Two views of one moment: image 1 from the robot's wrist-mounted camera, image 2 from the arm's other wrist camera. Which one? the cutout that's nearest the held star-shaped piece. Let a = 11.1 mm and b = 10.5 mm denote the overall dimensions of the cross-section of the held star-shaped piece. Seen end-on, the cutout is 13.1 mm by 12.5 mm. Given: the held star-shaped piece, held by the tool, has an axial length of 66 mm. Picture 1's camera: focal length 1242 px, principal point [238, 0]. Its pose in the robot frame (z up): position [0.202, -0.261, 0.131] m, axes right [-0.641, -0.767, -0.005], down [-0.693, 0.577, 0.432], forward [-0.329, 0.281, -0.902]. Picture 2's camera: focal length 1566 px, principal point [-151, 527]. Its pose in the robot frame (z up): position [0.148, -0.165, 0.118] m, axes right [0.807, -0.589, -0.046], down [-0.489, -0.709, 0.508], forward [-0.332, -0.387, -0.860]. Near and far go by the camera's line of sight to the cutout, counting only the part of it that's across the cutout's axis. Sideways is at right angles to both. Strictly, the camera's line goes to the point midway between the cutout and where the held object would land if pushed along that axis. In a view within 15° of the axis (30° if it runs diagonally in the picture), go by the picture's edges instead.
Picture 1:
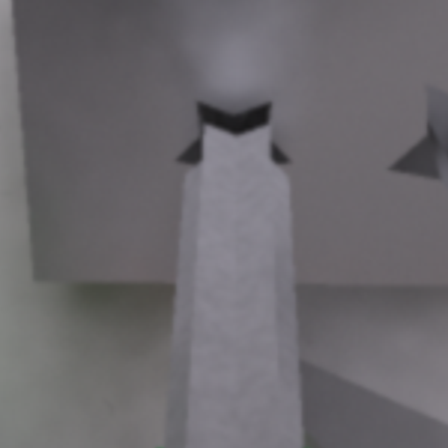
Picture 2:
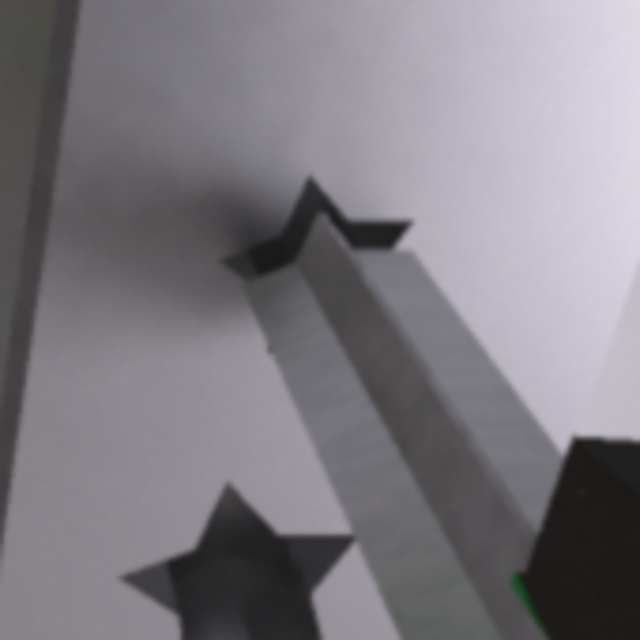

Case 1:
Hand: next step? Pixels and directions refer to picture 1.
It's lined up and straight, so guide it straight in.
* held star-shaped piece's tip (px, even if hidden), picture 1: [236, 158]
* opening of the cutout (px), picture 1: [233, 145]
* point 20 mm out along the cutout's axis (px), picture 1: [231, 259]
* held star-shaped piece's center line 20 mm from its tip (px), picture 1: [235, 277]
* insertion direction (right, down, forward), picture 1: [0.01, -0.43, 0.90]
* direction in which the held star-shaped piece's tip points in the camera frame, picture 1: [0.01, -0.43, 0.90]
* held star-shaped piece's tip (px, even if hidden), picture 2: [325, 289]
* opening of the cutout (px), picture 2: [319, 269]
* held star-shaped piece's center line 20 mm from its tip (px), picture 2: [403, 424]
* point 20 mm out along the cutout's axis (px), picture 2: [393, 397]
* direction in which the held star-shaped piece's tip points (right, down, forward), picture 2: [0.05, -0.51, 0.86]
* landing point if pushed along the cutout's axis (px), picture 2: [317, 274]
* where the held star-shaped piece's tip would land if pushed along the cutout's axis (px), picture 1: [237, 145]
